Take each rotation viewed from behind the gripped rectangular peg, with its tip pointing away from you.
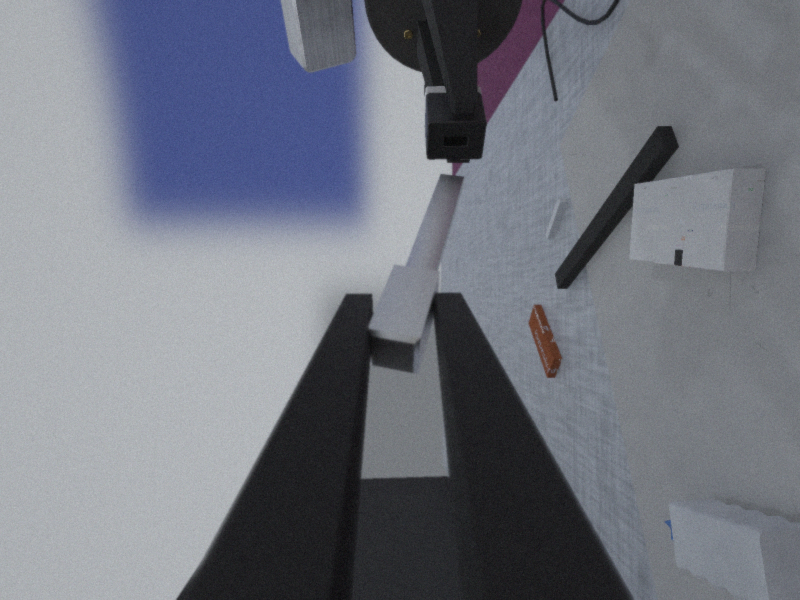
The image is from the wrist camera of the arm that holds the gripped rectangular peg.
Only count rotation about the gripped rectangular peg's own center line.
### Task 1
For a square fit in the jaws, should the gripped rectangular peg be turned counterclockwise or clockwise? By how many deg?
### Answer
counterclockwise, 1°
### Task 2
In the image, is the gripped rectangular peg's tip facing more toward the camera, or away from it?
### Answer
away
